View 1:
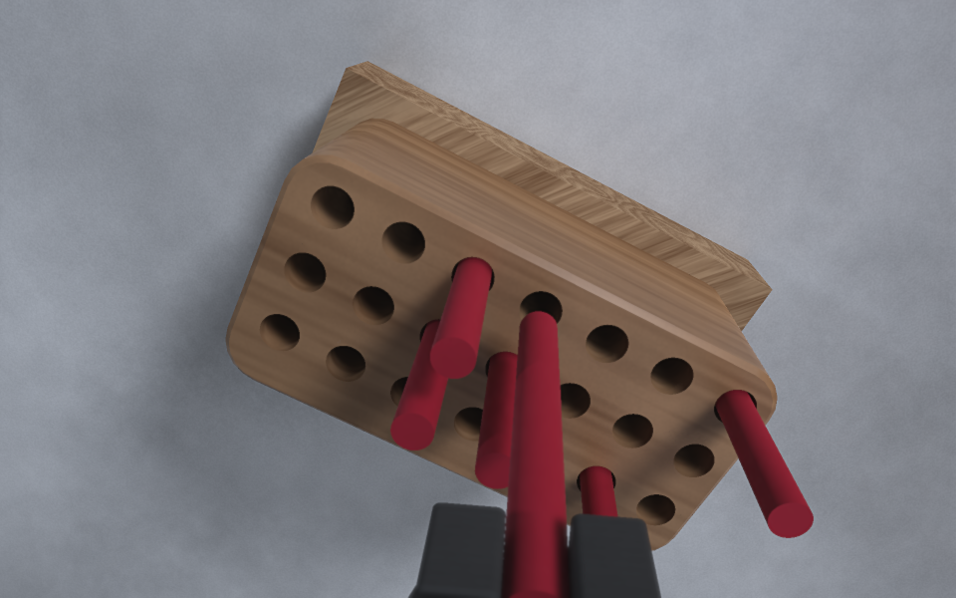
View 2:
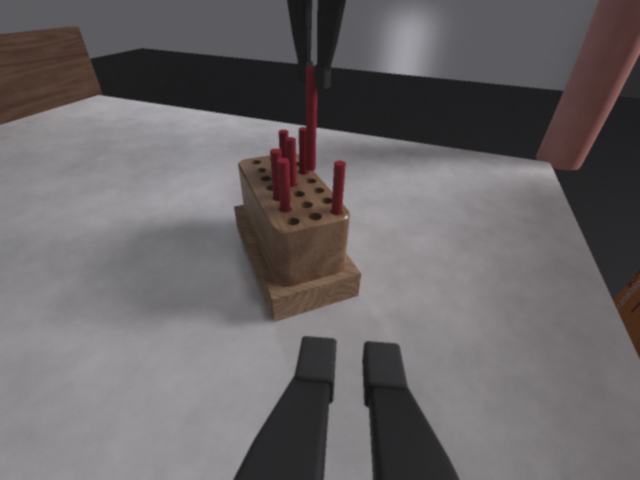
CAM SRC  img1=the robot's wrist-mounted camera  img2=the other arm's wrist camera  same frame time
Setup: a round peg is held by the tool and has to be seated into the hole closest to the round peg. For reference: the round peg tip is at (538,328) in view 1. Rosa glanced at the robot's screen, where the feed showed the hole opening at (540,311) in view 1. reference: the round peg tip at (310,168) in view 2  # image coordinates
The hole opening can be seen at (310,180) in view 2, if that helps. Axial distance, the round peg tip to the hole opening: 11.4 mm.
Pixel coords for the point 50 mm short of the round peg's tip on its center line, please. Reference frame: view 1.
(536,462)
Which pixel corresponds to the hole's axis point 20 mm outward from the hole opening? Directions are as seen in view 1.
(540,348)
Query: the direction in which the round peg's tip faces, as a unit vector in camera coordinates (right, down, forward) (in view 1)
[0.09, -0.39, 0.92]
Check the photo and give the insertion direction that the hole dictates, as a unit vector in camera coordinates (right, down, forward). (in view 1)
[0.08, -0.39, 0.92]
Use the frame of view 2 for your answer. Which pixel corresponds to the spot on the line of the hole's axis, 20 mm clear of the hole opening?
(311,160)
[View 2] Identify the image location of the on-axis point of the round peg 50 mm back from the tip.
(311,111)
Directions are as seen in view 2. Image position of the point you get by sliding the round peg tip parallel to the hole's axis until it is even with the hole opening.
(310,180)
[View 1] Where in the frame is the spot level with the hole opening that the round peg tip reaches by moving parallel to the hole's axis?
(538,308)
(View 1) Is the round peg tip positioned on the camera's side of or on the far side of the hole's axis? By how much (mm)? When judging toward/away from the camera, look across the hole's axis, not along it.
Camera's side, 0.6 mm
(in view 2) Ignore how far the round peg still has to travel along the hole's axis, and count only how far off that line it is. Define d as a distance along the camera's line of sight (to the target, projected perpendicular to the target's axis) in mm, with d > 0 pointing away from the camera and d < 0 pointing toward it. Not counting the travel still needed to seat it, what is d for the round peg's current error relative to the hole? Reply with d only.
0.8
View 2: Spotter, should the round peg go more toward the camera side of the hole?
Yes
